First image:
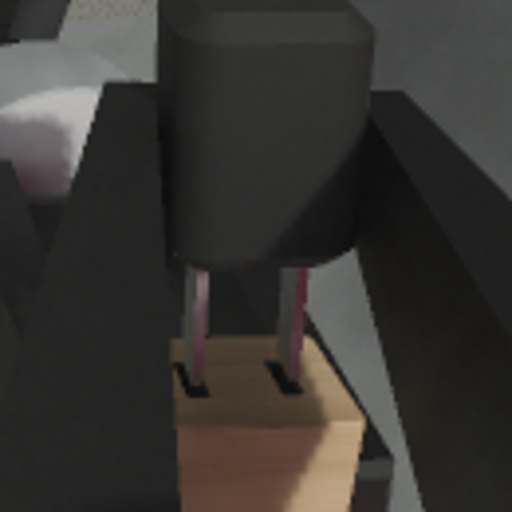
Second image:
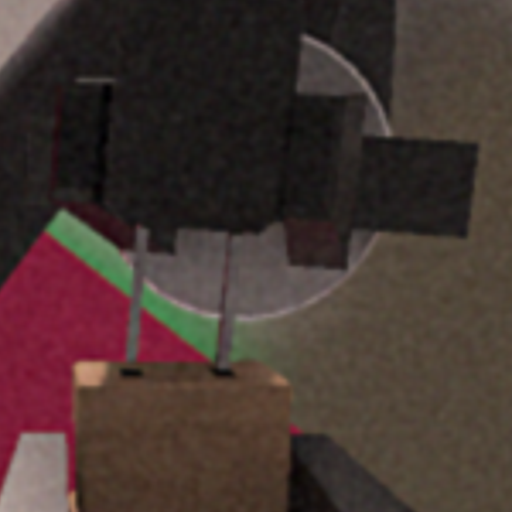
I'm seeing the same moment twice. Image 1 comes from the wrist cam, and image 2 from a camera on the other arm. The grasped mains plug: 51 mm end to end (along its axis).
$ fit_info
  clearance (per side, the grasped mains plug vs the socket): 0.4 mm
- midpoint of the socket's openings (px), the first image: (238, 378)
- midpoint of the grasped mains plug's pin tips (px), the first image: (240, 370)
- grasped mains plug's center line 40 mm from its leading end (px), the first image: (259, 82)
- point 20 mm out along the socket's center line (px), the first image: (260, 239)
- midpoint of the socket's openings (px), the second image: (176, 372)
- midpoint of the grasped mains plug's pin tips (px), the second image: (176, 363)
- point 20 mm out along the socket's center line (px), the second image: (177, 228)
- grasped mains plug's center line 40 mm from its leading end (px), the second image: (203, 72)
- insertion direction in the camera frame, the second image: [0.01, 0.99, 0.14]
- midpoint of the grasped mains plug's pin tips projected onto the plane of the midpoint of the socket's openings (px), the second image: (176, 372)
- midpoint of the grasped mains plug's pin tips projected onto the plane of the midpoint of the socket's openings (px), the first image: (238, 379)

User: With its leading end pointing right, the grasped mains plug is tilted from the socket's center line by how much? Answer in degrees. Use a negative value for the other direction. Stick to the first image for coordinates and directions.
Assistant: 4.4

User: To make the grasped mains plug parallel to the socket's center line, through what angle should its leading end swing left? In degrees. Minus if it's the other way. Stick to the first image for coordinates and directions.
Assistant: 4.4

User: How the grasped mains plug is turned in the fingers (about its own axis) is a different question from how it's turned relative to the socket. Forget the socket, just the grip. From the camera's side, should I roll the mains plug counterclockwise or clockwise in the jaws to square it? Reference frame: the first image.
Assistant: clockwise

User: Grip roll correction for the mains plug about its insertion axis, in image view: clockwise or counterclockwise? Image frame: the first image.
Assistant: clockwise
